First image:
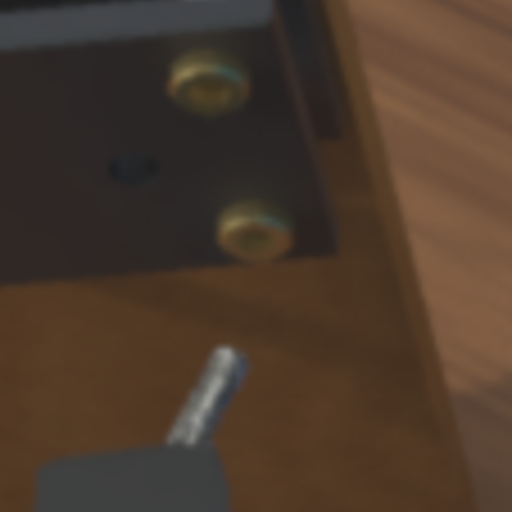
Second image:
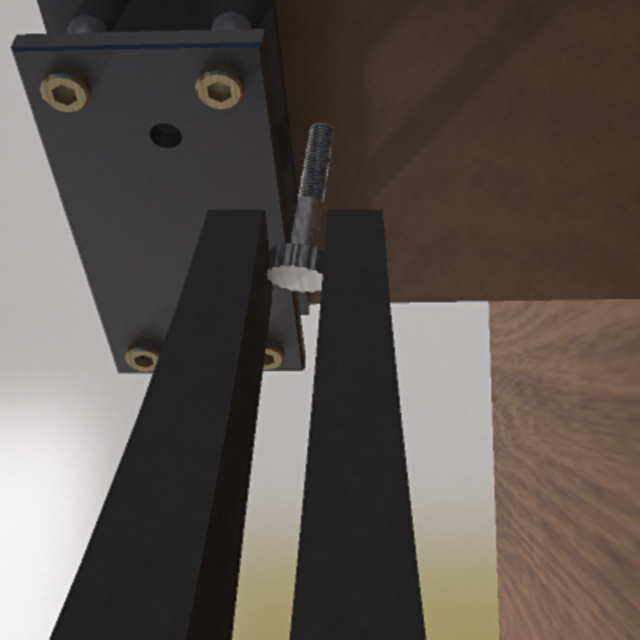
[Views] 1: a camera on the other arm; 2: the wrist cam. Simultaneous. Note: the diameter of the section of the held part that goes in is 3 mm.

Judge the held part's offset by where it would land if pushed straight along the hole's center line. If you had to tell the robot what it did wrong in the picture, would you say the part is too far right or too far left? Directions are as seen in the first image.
I'd say it's too far right.
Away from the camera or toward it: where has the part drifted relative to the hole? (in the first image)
Away from it
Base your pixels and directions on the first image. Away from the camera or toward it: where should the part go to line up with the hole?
Toward it
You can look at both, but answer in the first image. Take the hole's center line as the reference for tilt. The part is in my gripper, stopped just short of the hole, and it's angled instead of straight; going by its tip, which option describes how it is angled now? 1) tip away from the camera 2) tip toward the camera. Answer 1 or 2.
1
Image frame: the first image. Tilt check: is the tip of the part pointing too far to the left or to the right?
right
